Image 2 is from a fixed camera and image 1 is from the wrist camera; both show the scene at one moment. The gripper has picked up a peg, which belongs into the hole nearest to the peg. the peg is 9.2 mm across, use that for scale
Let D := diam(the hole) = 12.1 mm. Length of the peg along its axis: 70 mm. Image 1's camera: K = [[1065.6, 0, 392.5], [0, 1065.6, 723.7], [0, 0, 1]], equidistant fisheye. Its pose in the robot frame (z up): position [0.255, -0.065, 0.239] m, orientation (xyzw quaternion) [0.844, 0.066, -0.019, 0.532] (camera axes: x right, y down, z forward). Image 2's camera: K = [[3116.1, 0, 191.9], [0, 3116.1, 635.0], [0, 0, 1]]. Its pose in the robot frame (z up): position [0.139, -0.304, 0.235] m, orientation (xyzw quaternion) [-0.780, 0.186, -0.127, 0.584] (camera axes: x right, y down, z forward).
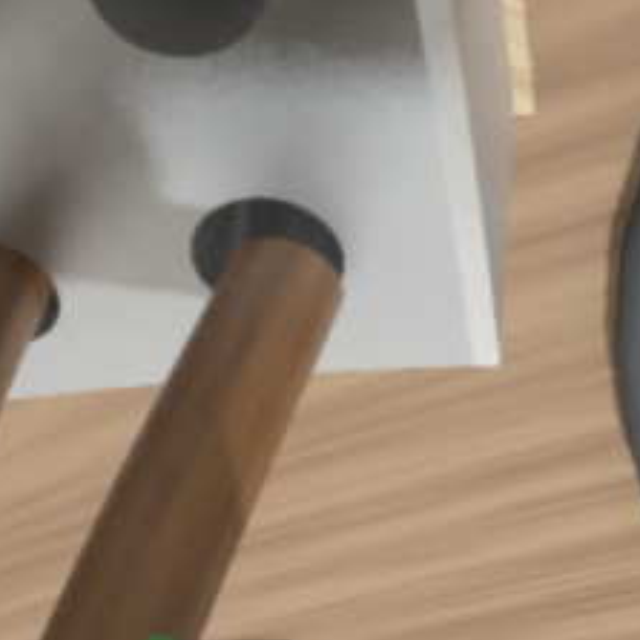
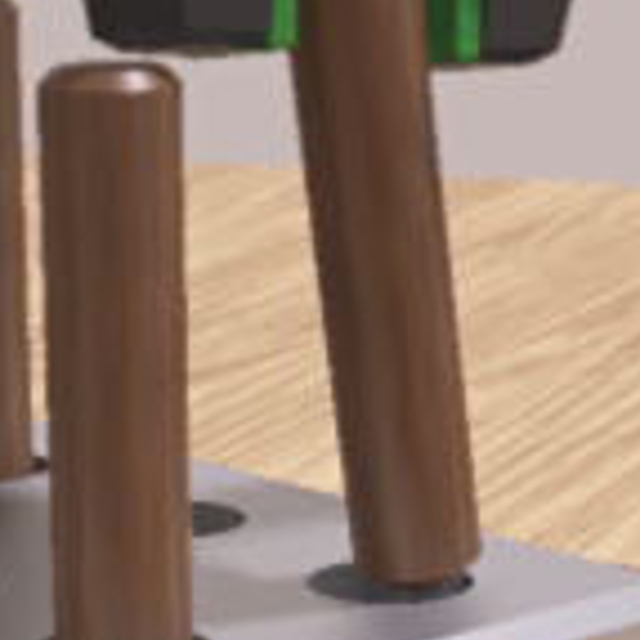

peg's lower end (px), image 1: (290, 274)
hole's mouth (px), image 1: (266, 258)
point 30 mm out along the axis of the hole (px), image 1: (181, 579)
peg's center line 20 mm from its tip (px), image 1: (193, 475)
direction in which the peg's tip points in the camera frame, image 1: [0.27, -0.89, 0.37]
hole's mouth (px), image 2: (390, 581)
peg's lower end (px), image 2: (419, 568)
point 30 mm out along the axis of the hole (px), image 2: (389, 157)
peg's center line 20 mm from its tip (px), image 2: (387, 302)
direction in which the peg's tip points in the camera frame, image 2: [0.14, 0.90, 0.41]
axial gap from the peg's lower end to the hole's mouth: 0.08 cm
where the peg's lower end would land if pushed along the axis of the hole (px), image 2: (419, 579)
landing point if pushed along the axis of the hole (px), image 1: (292, 268)

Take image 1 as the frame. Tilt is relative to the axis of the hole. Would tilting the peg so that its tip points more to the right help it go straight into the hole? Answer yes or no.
no

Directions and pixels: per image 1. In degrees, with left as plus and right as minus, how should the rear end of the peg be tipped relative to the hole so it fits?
-9°

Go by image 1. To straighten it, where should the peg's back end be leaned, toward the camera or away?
It should be leaned toward the camera.

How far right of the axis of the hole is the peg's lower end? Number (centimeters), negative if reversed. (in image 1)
0.21

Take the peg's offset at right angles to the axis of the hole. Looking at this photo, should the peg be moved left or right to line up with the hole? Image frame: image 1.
It should be moved left.

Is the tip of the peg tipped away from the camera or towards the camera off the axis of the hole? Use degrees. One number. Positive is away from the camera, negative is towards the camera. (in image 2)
8

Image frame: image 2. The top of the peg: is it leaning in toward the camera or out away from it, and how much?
In toward the camera, 8 degrees
